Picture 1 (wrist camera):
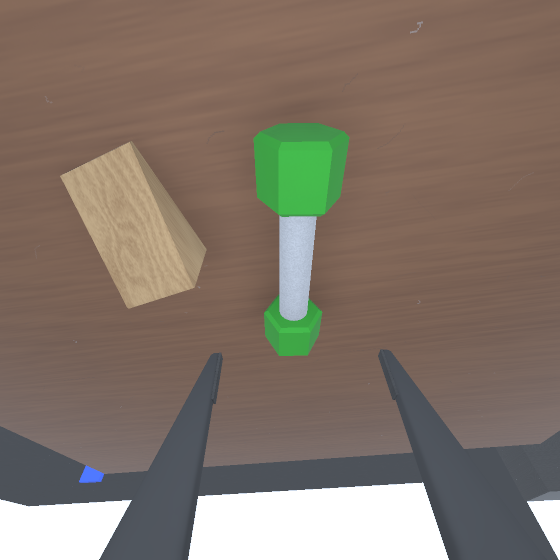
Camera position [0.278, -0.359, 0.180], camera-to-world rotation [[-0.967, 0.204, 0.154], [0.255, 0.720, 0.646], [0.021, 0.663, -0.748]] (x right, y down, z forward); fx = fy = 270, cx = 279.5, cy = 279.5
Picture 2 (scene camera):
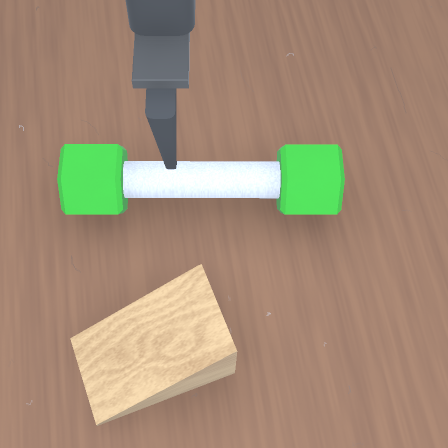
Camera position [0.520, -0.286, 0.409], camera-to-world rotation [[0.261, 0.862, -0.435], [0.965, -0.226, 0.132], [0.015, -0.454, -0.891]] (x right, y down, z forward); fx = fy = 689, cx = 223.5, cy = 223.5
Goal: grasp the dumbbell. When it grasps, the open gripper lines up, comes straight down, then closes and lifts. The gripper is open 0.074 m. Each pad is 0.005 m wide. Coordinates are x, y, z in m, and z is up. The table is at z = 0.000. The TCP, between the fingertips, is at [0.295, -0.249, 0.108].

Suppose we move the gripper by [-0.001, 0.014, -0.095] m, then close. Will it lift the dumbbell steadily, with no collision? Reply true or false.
true

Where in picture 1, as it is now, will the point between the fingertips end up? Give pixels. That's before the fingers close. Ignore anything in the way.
[296, 256]

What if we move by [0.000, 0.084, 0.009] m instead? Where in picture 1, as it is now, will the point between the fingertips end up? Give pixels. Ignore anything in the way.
[328, 435]

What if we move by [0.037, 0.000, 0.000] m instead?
[226, 366]

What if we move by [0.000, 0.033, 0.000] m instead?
[313, 386]
